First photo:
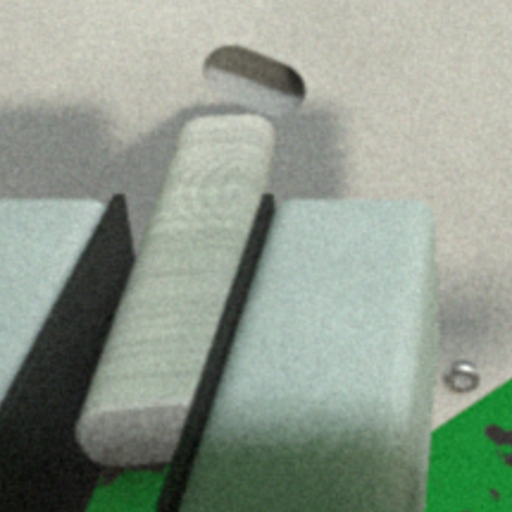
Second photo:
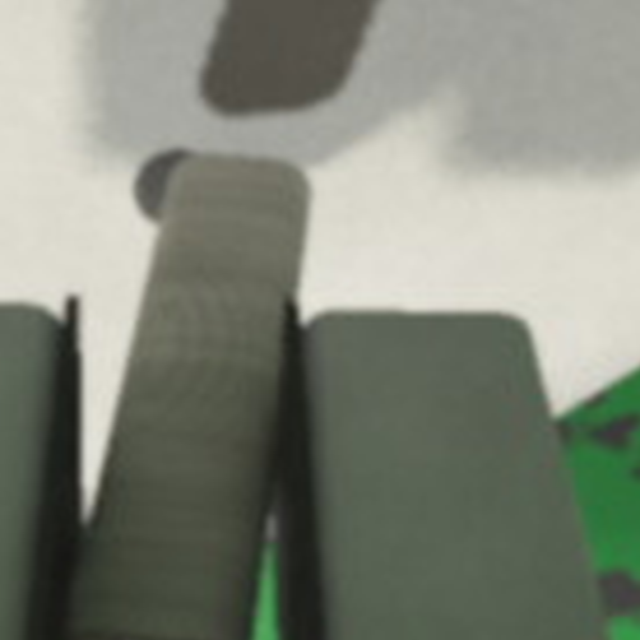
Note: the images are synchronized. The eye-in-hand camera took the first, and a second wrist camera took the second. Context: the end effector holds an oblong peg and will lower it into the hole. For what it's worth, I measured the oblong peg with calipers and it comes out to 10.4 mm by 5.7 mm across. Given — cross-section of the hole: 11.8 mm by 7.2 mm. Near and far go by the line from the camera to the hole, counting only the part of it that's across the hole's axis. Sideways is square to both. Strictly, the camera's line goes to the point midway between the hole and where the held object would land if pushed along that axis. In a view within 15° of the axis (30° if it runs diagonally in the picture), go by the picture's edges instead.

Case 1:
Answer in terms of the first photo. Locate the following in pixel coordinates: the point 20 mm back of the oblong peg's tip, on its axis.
[200, 241]
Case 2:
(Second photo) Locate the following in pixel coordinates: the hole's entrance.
[207, 203]
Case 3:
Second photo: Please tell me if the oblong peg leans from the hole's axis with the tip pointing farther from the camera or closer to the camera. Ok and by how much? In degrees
5° closer
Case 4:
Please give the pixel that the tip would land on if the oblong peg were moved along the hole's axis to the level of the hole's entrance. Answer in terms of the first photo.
[237, 114]
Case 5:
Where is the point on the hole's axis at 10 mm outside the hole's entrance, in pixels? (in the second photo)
[207, 277]
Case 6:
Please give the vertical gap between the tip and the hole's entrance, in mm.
4.6
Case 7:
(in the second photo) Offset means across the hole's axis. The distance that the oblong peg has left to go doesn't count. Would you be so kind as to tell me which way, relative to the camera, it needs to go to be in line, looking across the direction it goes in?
Away from the camera
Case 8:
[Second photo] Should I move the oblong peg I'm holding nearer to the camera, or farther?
I should move it farther.
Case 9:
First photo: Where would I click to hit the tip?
[228, 137]
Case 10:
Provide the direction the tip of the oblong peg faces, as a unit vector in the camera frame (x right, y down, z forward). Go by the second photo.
[0.11, -0.63, 0.77]
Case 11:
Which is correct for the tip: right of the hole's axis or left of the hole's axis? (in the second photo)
Right
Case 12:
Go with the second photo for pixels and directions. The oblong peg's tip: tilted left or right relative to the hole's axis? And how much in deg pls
7° right
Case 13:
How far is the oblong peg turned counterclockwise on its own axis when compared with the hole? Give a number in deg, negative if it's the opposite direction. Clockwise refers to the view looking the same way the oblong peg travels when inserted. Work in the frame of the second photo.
26
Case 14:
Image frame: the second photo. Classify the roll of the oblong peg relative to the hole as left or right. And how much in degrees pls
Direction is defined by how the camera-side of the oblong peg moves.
26° left
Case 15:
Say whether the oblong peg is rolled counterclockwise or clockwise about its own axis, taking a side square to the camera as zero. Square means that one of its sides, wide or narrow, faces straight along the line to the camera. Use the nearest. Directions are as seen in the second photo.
Counterclockwise
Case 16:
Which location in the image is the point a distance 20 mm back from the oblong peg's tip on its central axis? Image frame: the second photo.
[206, 371]
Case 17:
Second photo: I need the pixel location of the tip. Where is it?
[241, 185]
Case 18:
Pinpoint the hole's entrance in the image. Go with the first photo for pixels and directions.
[254, 80]
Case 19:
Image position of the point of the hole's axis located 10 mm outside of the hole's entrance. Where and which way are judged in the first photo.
[233, 131]
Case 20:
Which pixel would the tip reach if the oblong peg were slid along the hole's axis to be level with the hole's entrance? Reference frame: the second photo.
[240, 153]
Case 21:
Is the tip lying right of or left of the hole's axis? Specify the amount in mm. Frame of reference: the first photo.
0.3 mm left
